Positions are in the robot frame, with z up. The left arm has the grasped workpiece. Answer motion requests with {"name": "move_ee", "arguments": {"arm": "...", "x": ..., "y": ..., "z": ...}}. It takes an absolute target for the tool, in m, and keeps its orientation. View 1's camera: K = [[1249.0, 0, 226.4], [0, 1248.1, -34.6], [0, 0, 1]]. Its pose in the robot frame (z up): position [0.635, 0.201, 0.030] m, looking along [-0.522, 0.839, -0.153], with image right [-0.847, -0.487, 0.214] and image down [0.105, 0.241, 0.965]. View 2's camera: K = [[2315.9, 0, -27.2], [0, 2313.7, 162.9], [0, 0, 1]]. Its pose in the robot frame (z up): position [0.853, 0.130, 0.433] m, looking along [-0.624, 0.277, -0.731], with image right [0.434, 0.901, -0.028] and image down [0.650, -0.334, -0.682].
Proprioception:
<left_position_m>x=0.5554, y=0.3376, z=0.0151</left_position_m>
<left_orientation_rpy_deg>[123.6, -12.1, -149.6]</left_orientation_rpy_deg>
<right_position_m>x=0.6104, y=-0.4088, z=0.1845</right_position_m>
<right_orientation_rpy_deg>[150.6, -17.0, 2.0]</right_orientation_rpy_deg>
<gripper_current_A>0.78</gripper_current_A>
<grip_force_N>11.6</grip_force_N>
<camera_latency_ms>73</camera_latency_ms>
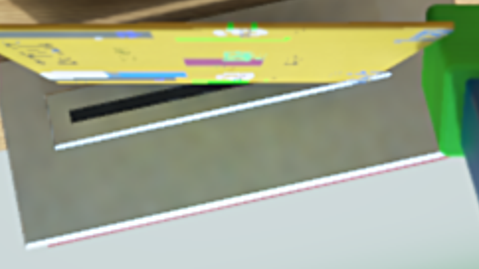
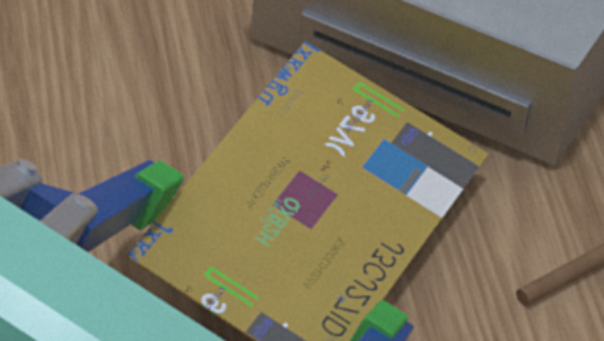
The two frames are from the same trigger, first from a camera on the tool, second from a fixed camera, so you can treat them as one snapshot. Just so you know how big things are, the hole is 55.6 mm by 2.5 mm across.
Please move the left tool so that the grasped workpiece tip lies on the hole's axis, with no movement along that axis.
{"name": "move_ee", "arguments": {"arm": "left", "x": 0.5548, "y": 0.3373, "z": 0.0155}}
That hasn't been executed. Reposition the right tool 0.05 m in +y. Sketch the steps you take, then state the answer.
Now at x=0.6104, y=-0.4088, z=0.1845
Move by x=0.0000, y=0.0500, z=0.0000
x: 0.6104 + 0.0000 = 0.6104
y: -0.4088 + 0.0500 = -0.3588
z: 0.1845 + 0.0000 = 0.1845
Final answer: {"name": "move_ee", "arguments": {"arm": "right", "x": 0.6104, "y": -0.3588, "z": 0.1845}}
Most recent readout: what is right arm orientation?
[150.6, -17.0, 2.0]
